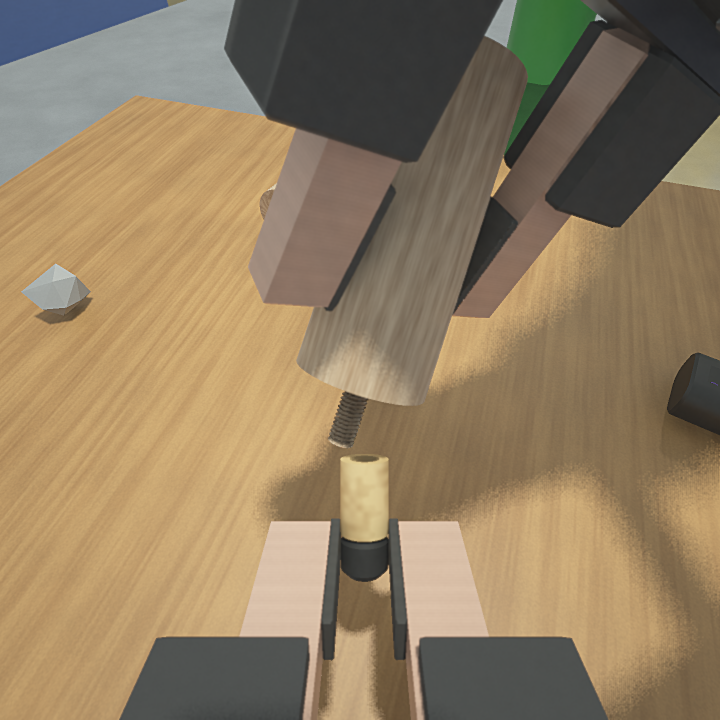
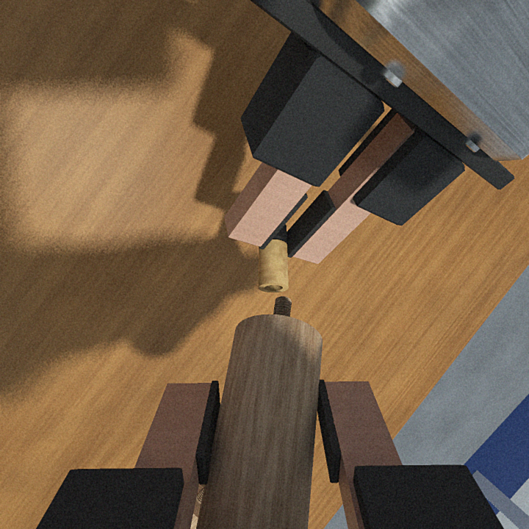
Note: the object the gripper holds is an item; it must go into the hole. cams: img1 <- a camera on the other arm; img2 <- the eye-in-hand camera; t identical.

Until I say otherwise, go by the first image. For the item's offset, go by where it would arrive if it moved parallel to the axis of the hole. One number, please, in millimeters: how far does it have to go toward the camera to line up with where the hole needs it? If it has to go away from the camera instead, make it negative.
+1.4 mm

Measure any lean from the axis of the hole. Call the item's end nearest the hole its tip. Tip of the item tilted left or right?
Left

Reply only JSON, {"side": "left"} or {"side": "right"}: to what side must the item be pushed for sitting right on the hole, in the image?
{"side": "right"}

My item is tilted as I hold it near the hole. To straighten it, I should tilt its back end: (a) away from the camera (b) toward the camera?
a

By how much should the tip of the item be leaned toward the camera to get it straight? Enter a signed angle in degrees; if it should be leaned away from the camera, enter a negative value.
10.3°
